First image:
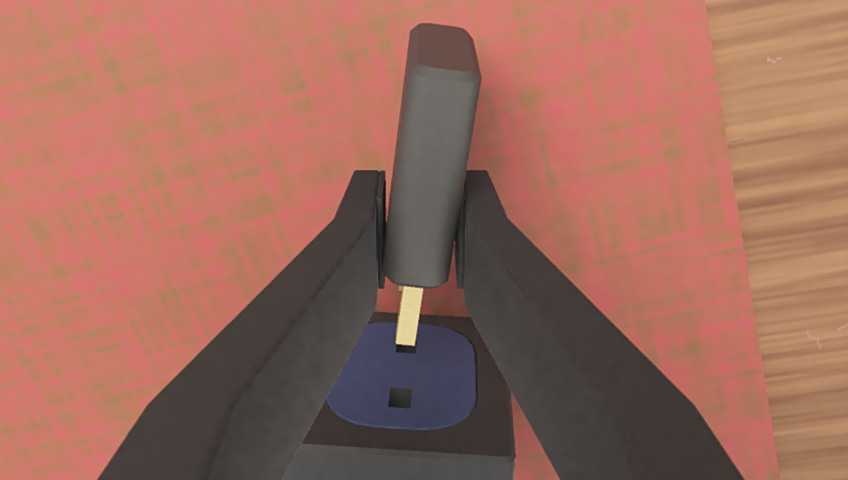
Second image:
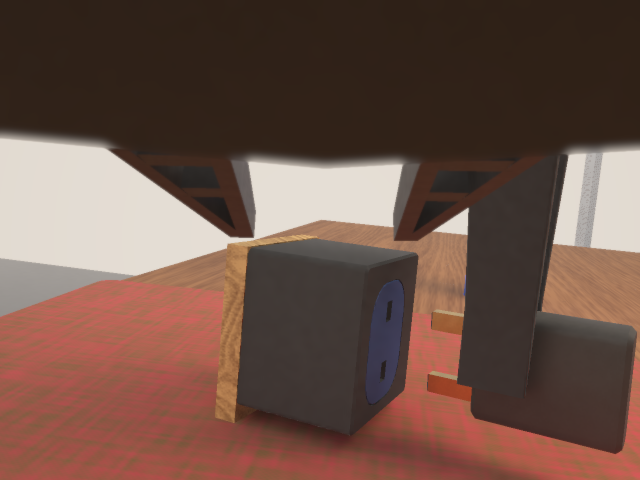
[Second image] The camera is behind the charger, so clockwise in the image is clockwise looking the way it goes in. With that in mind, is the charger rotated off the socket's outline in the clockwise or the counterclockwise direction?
It's rotated off in the counterclockwise direction.
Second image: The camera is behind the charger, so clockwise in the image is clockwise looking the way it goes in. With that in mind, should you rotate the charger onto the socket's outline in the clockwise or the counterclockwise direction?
Rotate it in the clockwise direction.
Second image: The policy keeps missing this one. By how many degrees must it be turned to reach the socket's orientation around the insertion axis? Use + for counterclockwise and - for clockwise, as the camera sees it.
-2.9°
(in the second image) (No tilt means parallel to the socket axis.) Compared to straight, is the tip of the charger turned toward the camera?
No
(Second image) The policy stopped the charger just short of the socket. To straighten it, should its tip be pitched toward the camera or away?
Its tip should be pitched toward the camera.
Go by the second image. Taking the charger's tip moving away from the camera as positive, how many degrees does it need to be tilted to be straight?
-5.4°
